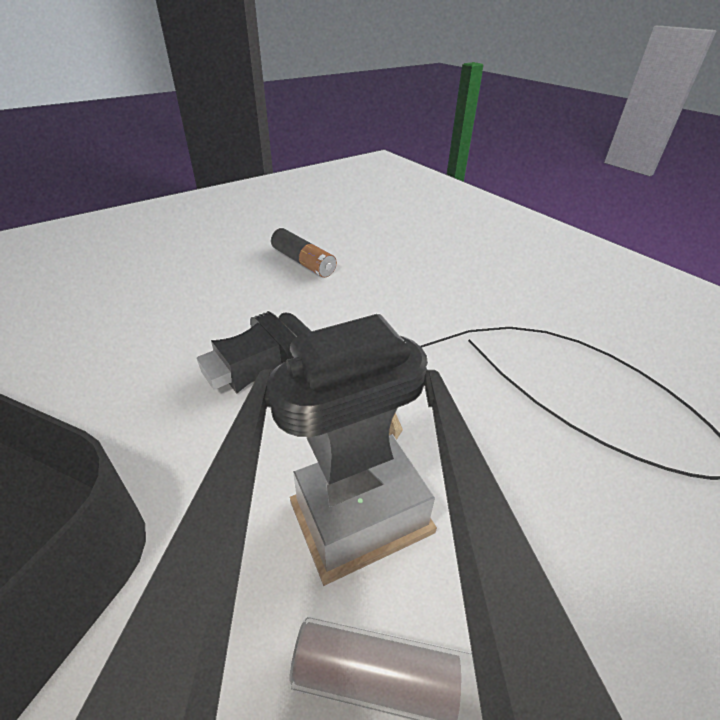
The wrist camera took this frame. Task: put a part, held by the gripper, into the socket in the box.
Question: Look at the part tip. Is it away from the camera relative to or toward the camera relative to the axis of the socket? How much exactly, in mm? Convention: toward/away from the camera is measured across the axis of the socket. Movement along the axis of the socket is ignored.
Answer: 2.1 mm away
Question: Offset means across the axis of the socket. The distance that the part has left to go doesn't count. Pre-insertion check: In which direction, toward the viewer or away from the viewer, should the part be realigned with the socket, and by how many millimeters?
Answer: Toward the viewer, 2.1 mm
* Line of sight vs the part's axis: 35°
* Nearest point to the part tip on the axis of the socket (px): (352, 469)
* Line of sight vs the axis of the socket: 33°
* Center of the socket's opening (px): (351, 484)
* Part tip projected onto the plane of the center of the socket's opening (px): (349, 480)
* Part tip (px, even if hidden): (349, 465)
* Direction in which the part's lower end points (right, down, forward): [-0.01, 0.76, 0.65]
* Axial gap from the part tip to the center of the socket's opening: 11.4 mm
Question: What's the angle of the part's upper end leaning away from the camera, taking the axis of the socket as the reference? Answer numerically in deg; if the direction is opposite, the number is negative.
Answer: 0
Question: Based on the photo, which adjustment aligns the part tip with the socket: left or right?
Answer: Right
